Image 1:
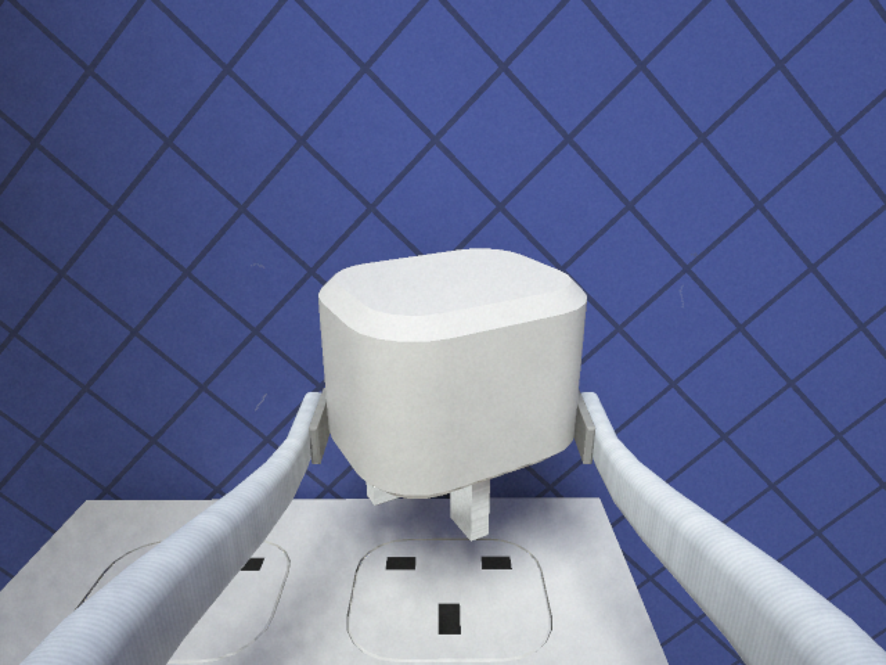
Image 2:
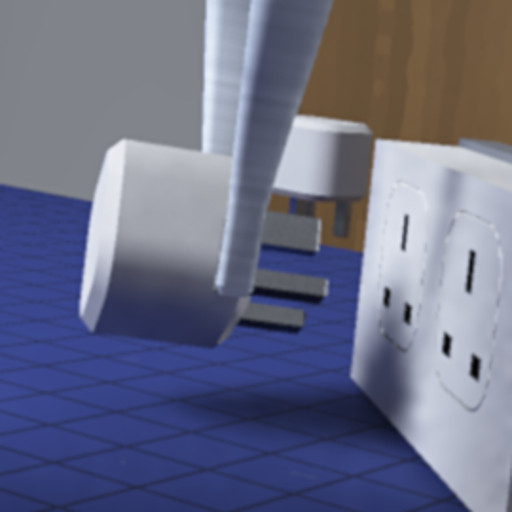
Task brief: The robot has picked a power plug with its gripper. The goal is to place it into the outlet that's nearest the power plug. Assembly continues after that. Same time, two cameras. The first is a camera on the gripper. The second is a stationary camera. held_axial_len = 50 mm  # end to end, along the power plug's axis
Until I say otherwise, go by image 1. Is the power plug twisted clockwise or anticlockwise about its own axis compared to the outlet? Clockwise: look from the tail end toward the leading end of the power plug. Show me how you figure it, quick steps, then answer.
Across its leading end, its midline runs from [389, 528] to [506, 487]
Matched to the outlet, that would run from [383, 506] to [518, 506]
So it's rolled about 29° anticlockwise
Answer: Anticlockwise
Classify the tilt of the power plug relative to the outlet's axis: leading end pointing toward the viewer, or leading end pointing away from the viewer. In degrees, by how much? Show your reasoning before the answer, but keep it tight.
Leading end at [450, 506]
50 mm back along its center line: [452, 279]
If it were straight, that would be at [450, 274]
The difference has a component of 4.4 px toward the viewer
At about 1.29 px/mm, that's 4.4 / 1.29 = 3.4 mm
Its tail end leans asin(3.4 / 50) = 4° that way, so its leading end points away from the viewer
Answer: 4° away
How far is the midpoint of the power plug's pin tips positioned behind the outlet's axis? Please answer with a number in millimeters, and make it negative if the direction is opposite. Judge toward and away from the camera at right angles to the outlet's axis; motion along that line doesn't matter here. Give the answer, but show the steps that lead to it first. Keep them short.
Image 1: leading end at [450, 506], outlet at [449, 592]
Image 2: leading end at [315, 268], outlet at [401, 264]
Let g be the gap along the axis, d the offset away from image 1's camera, and s the offset to the right in image 1
s ≈ 0.4 mm
In image 1 it looks 16.6 mm out along the axis: 0.75 g + 0.66 d = 16.6
In image 2 it looks 2.4 mm across the axis (down is positive): 0.99 d - 0.14 s = 2.4
Solving: g = 20.0 mm, d = 2.5 mm
Answer: +2.5
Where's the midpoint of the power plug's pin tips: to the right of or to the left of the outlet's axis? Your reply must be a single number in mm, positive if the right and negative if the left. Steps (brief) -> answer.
Leading end at [450, 506], outlet at [449, 592]
Gap along the axis ≈ 19.8 mm
Pushed straight in, it lands at [450, 584]
Its miss has a component of 1.9 px to the right
Scale that way ≈ 4.58 px/mm
Offset = 1.9 / 4.58 = 0.4 mm
Answer: +0.4
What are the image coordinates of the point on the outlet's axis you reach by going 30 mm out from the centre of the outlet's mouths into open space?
[448, 470]
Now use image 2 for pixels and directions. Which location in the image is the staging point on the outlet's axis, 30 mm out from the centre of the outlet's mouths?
[273, 254]
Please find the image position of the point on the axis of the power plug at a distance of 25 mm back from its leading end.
[207, 252]
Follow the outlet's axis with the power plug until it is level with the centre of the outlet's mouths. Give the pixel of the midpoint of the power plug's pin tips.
[399, 275]
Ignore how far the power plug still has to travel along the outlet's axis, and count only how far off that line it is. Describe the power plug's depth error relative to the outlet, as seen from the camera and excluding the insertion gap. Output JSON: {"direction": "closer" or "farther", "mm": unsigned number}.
{"direction": "farther", "mm": 0.8}
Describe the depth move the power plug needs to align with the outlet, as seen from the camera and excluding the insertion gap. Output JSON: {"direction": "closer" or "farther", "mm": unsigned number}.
{"direction": "closer", "mm": 0.8}
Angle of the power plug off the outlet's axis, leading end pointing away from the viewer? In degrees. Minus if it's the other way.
0
